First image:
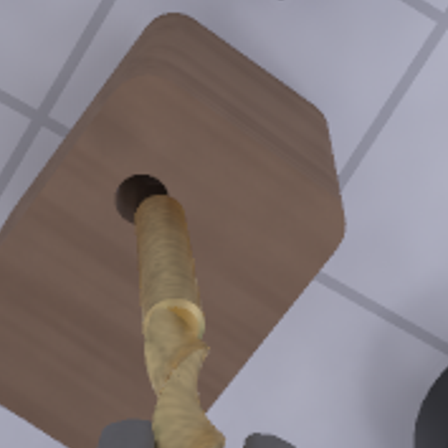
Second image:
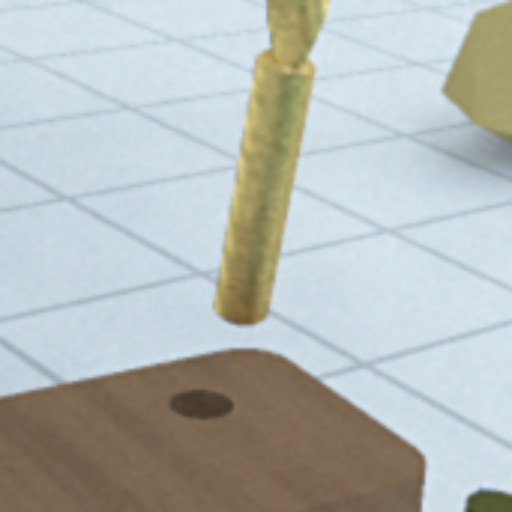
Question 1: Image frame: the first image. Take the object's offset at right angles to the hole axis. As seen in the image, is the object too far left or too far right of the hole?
Too far right
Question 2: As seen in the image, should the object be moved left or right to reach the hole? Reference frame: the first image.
Left
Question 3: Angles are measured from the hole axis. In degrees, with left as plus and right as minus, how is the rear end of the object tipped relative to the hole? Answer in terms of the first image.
-8°
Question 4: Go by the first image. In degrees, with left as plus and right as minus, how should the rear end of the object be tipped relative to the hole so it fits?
+8°
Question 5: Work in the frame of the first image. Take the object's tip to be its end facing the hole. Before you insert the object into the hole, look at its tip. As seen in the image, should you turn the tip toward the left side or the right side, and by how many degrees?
The right side, 8 degrees
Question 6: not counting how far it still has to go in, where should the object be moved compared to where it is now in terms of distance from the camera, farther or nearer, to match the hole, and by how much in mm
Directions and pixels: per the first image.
farther, 2.6 mm
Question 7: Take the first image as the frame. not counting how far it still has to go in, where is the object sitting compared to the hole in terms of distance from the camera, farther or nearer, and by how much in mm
nearer, 2.6 mm
